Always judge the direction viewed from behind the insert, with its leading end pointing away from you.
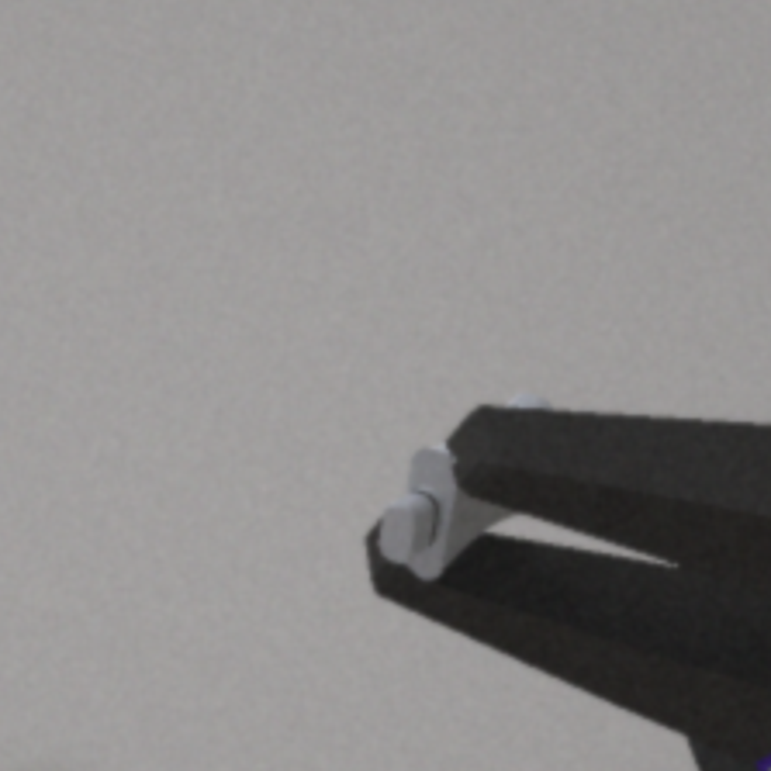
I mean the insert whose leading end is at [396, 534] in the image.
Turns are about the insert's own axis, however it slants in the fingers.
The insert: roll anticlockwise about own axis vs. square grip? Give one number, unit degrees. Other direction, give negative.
-28
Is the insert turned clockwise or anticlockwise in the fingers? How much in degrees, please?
clockwise, 28°
